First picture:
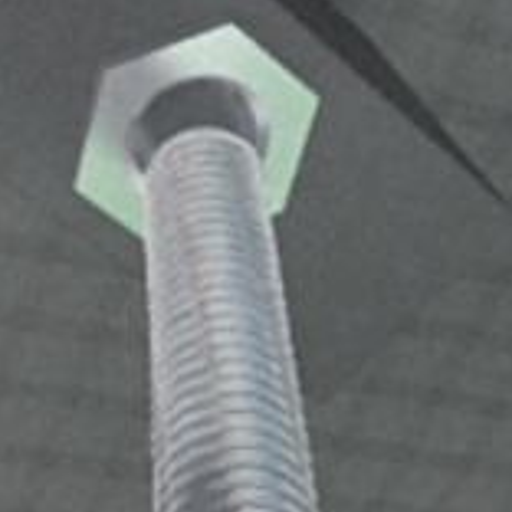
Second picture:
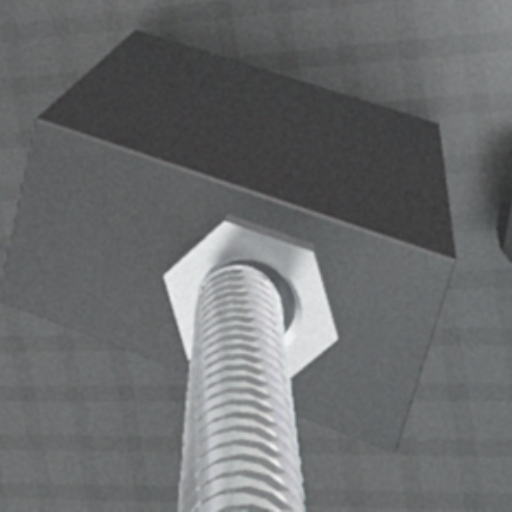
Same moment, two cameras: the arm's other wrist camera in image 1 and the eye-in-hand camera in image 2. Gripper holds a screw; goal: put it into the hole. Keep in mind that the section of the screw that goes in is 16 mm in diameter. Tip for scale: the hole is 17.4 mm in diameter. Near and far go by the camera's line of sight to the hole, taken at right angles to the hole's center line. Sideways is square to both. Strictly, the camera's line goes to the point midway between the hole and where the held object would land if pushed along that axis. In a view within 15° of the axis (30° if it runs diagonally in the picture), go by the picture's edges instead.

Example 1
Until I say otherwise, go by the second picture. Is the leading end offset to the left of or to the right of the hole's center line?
left

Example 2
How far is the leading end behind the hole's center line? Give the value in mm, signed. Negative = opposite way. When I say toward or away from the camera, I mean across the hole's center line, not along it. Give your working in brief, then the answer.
The second picture: leading end at x=237, y=305, hole at x=249, y=306
The first picture: leading end at x=204, y=178, hole at x=197, y=143
Let g be the gap along the axis, d the offset away from the second picture's camera, and s the offset to the right in the second picture
s ≈ -2.1 mm
In the second picture it looks 0.5 mm out along the axis: 0.56 g + 0.83 d + 0.01 s = 0.5
In the first picture it looks 4.5 mm out along the axis: 0.53 g - 0.26 d - 0.81 s = 4.5
Solving: g = 4.2 mm, d = -2.2 mm
So: -2.2

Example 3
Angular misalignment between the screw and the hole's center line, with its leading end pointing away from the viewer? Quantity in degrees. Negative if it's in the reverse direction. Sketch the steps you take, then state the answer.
Leading end at x=237, y=305
30 mm back along its center line: x=239, y=406
If it were straight, that would be at x=201, y=423
The difference has a component of 27.2 px toward the viewer
At about 5.96 px/mm, that's 27.2 / 5.96 = 4.6 mm
Its tail end leans asin(4.6 / 30) = 9° that way, so its leading end points away from the viewer
So: +9

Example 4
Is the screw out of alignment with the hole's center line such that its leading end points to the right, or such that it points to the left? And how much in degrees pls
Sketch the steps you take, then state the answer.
Leading end at x=237, y=305
30 mm back along its center line: x=239, y=406
If it were straight, that would be at x=201, y=423
The difference has a component of 32.1 px to the right
At about 6.85 px/mm, that's 32.1 / 6.85 = 4.7 mm
Its tail end leans asin(4.7 / 30) = 9° that way, so its leading end points to the left
So: 9 deg left
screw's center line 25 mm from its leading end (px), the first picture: x=213, y=283
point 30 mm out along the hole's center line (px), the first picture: x=263, y=263
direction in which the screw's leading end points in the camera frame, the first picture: [0.00, -0.54, 0.84]
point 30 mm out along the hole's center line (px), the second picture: x=216, y=420
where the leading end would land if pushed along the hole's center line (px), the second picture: x=241, y=292
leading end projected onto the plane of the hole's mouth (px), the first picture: x=196, y=163

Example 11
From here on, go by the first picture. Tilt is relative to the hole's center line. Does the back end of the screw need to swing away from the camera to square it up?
Yes

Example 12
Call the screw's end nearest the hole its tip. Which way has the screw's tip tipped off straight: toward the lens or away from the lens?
Away from the lens, by 6°.

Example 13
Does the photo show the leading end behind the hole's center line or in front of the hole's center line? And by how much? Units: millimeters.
2.6 mm behind
